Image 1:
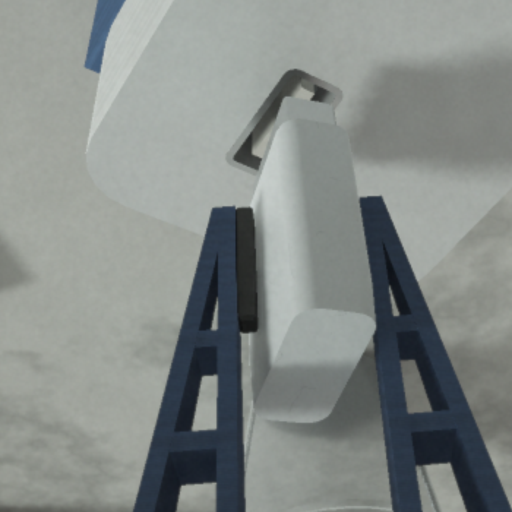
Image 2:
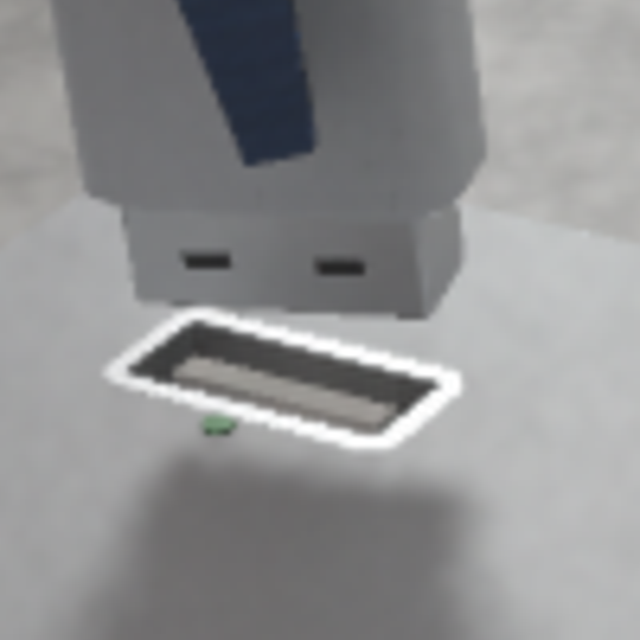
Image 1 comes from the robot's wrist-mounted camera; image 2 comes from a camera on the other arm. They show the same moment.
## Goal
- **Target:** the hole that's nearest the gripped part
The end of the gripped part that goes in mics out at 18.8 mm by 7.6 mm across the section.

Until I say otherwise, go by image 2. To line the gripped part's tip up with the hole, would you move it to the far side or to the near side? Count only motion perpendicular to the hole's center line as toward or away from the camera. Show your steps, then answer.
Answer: Image 2: tip at [301, 282], hole at [282, 378]
Image 1: tip at [291, 147], hole at [283, 127]
Let g be the gap along the axis, d the offset away from image 2's camera, and s the offset to the right in image 2
s ≈ 1.7 mm
In image 2 it looks 5.6 mm out along the axis: 0.88 g + 0.48 d = 5.6
In image 1 it looks 1.2 mm across the axis (right is positive): -1.0 d - 0.07 s = 1.2
Solving: g = 7.1 mm, d = -1.3 mm
=> Far side
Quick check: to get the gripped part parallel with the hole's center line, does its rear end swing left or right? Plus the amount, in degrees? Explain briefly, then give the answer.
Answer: Tip at [301, 282]
10 mm back along its center line: [278, 132]
If it were straight, that would be at [285, 130]
The difference has a component of 7.0 px left
At about 17.14 px/mm, that's 7.0 / 17.14 = 0.4 mm
Its rear end leans asin(0.4 / 10) = 2° that way, so its tip points right
=> Right, 2°
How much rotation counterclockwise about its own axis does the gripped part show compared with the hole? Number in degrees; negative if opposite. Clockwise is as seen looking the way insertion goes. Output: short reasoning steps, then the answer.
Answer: Across its tip, its midline runs from [155, 274] to [450, 290]
Matched to the hole, that would run from [174, 255] to [432, 311]
So it's rolled about 15° counterclockwise
=> 15
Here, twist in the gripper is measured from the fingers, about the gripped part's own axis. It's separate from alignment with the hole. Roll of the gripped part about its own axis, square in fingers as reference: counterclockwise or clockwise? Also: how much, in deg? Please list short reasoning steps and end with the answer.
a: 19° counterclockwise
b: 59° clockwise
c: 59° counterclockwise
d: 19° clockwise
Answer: Across its tip, its midline runs from [155, 274] to [450, 290]
Square in the fingers, that would run from [145, 299] to [456, 265]
So it's rolled about 19° clockwise
=> d
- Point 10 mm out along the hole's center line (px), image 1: [285, 169]
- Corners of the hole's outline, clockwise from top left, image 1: [293, 73], [337, 94], [273, 177], [231, 159]
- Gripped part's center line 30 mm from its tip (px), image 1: [306, 305]
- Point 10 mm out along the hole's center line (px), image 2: [267, 231]
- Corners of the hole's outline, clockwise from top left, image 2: [119, 373], [193, 318], [448, 382], [377, 441]
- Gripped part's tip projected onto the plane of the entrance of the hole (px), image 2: [311, 385]
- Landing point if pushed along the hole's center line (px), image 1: [289, 118]
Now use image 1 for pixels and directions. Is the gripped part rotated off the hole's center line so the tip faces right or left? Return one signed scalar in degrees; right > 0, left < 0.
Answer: -1
